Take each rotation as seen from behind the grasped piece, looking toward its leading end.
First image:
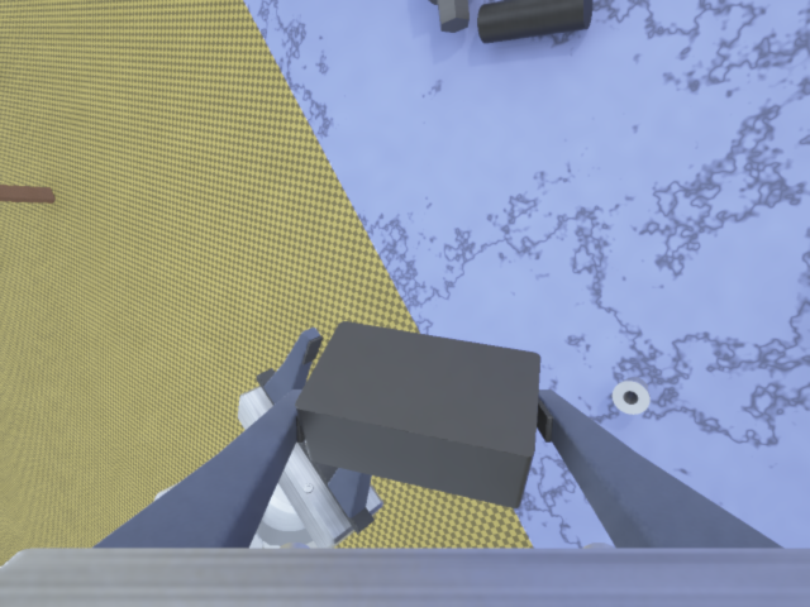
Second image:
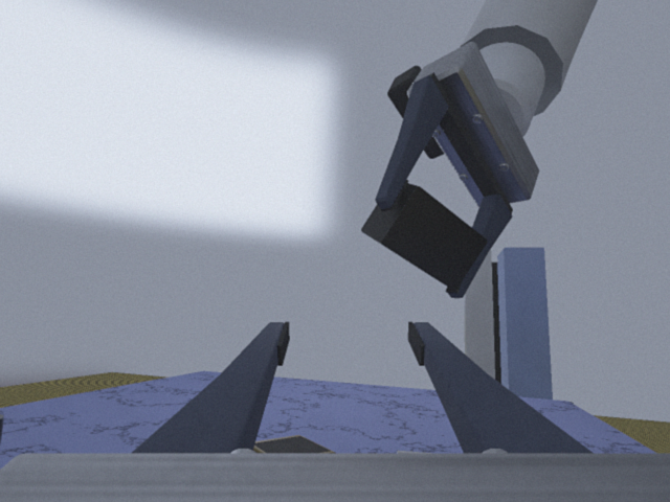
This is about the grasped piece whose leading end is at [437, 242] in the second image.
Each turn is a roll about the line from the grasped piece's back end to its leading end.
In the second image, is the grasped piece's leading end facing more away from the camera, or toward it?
Toward

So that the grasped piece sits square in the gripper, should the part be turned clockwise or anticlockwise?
Anticlockwise

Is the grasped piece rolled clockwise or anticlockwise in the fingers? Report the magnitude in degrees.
15° clockwise
